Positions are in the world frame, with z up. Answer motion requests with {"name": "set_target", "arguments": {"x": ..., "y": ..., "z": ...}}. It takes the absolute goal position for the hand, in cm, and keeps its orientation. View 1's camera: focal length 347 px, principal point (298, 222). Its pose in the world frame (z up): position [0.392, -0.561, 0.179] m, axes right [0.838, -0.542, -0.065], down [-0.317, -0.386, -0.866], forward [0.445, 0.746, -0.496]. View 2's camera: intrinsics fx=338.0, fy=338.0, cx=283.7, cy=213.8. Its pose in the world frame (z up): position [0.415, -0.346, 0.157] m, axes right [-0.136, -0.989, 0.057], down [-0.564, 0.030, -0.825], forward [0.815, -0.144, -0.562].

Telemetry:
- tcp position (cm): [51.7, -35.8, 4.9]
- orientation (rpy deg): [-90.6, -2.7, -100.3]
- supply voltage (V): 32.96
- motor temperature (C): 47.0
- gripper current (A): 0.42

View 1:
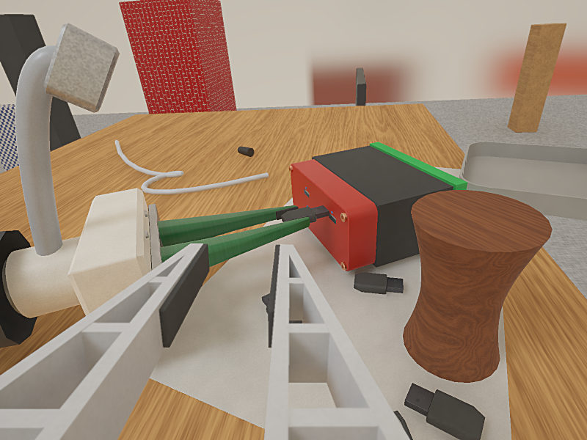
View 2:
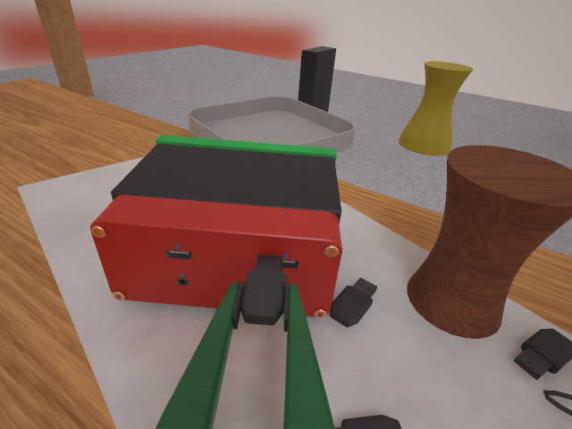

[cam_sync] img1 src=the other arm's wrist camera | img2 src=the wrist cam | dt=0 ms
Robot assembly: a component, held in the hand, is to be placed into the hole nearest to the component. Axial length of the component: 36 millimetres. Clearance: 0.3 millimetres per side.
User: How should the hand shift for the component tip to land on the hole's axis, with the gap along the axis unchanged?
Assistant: {"name": "set_target", "arguments": {"x": 51.6, "y": -36.5, "z": 4.5}}

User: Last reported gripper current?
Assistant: 0.42 A
